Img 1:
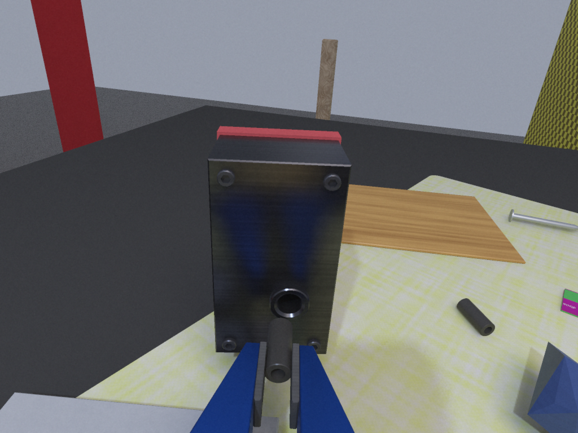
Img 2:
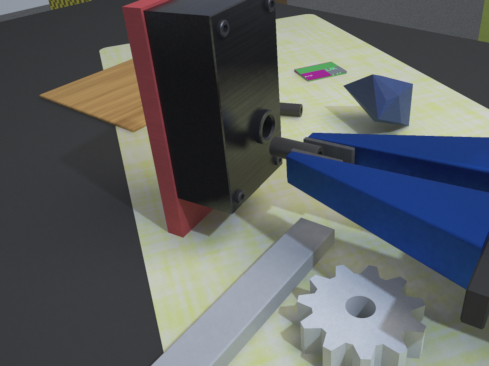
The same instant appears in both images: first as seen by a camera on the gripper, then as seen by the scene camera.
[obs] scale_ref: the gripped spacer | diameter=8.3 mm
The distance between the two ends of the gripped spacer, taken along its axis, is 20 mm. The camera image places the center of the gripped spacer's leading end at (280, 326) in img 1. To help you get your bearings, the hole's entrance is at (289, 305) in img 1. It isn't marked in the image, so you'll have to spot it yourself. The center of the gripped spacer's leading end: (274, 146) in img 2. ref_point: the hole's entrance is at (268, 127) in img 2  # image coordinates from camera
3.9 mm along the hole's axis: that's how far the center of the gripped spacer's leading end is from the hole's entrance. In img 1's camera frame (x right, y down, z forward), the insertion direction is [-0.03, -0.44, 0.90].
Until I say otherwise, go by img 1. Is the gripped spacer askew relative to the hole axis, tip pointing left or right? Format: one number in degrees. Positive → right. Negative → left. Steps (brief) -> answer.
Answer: Tip at (280, 326)
20 mm back along its center line: (278, 373)
If it were straight, that would be at (281, 373)
The difference has a component of 3.2 px left
At about 3.31 px/mm, that's 3.2 / 3.31 = 1.0 mm
Its rear end leans asin(1.0 / 20) = 3° that way, so its tip points right
=> 3
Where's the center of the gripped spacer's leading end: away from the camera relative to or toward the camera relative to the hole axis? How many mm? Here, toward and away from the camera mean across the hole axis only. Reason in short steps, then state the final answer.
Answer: Img 1: tip at (280, 326), hole at (289, 305)
Img 2: tip at (274, 146), hole at (268, 127)
Let g be the gap along the axis, d the offset away from img 1's camera, and s the offset to the right in img 1
s ≈ -3.4 mm
In img 1 it looks 7.1 mm out along the axis: 0.64 g + 0.77 d + 0.01 s = 7.1
In img 2 it looks 6.9 mm across the axis (down is positive): 0.83 d - 0.56 s = 6.9
Solving: g = 3.9 mm, d = 6.0 mm
=> Away, 6.0 mm
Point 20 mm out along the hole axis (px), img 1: (291, 348)
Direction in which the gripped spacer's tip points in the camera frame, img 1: [0.02, -0.44, 0.90]
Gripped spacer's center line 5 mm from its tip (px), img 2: (285, 148)
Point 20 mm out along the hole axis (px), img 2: (313, 136)
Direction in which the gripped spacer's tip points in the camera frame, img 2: [-0.83, -0.24, 0.51]
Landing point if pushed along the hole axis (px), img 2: (266, 144)
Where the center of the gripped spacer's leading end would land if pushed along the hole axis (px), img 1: (280, 319)
